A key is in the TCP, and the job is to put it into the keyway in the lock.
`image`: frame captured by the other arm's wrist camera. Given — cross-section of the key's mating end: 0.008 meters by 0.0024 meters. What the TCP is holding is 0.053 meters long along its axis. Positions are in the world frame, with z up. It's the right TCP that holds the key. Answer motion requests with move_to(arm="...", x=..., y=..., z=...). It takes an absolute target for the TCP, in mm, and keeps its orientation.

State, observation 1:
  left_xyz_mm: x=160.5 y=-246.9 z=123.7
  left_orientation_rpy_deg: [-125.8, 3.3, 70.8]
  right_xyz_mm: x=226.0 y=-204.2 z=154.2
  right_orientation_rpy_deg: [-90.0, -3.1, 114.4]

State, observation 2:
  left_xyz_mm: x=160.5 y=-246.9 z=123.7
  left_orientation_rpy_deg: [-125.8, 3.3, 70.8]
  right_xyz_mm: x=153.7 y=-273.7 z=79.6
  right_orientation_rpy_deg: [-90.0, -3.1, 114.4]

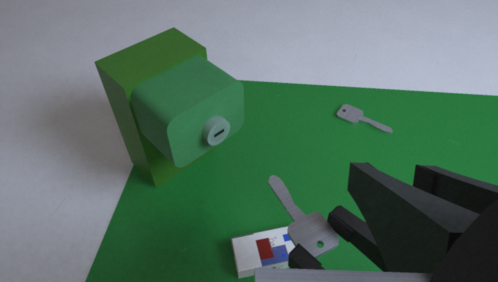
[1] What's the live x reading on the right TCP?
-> 153.7 mm
